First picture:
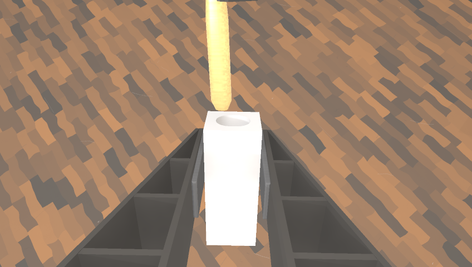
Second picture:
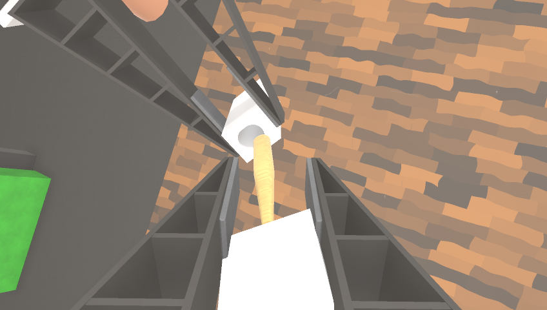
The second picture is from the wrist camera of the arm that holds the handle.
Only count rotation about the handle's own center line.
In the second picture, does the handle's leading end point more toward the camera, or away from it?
Away
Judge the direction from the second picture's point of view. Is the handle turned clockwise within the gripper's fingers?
No
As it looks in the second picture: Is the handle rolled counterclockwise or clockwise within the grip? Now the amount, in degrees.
Counterclockwise, 21 degrees
